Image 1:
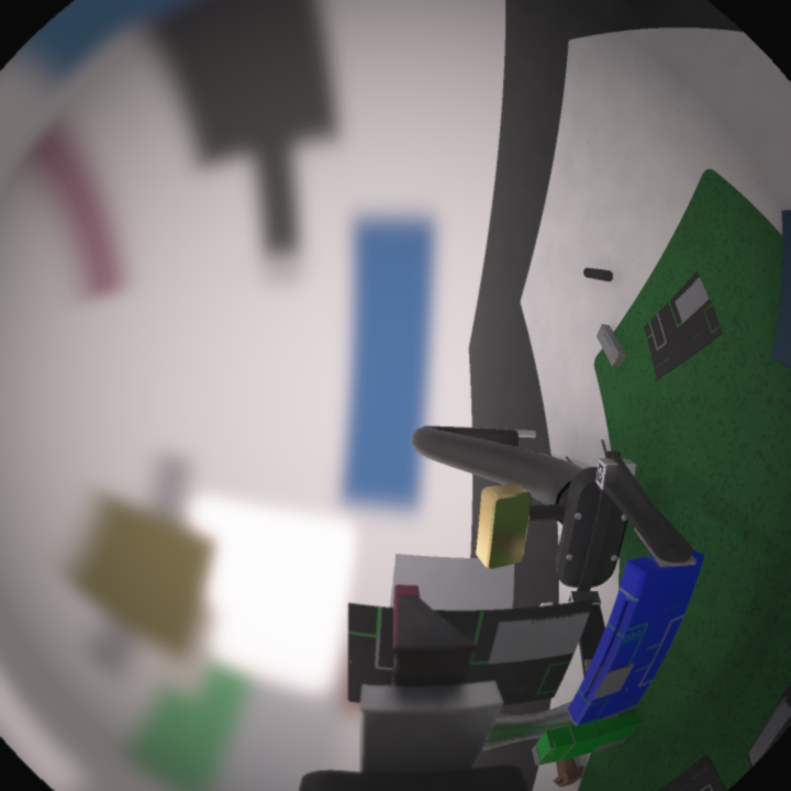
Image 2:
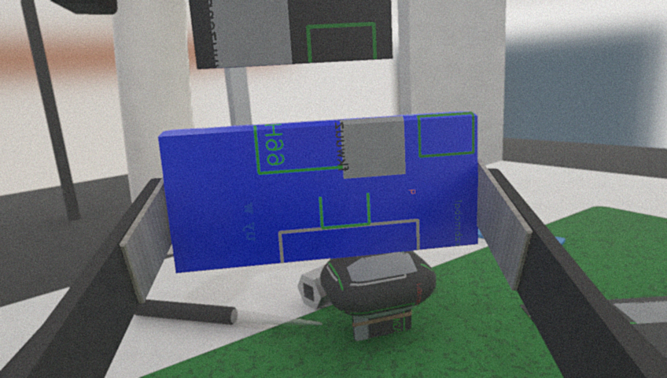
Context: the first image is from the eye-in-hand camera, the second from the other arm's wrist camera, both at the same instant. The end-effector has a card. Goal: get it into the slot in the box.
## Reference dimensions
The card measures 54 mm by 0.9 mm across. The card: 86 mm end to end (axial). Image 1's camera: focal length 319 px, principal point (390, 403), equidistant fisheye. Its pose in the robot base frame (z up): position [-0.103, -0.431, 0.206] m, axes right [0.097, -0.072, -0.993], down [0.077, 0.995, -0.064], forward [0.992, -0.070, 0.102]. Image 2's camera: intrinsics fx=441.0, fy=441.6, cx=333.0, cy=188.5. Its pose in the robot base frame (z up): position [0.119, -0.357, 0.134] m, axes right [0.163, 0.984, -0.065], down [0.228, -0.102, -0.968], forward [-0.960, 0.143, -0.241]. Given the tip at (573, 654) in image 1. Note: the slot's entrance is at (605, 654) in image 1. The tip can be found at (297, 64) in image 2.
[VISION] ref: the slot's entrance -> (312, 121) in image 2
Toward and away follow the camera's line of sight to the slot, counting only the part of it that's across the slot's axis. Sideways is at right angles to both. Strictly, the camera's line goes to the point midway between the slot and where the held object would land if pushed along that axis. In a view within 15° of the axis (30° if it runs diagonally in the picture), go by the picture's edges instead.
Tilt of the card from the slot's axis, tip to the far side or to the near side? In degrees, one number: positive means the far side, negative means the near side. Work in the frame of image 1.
-1

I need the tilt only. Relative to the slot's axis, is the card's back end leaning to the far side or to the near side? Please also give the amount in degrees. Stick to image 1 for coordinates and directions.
1° to the far side

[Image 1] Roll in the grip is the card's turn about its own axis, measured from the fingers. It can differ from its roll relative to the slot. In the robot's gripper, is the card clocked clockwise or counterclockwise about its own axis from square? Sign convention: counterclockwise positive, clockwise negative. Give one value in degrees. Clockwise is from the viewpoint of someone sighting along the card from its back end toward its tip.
0

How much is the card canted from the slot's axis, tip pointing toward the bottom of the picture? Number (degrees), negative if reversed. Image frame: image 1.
2

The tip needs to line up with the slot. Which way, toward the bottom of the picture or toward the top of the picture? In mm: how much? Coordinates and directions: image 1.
3.8 mm down

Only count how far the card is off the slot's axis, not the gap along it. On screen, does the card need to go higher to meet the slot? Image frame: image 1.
No
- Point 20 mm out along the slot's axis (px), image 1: (564, 665)
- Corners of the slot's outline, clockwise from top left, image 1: (624, 600), (627, 602), (585, 697), (583, 695)
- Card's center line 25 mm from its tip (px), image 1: (514, 663)
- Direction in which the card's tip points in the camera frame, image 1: [1.00, 0.06, -0.08]
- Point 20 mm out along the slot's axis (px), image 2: (307, 48)
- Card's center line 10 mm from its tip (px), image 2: (294, 25)
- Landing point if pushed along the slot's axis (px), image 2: (301, 121)
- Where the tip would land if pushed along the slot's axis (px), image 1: (605, 646)
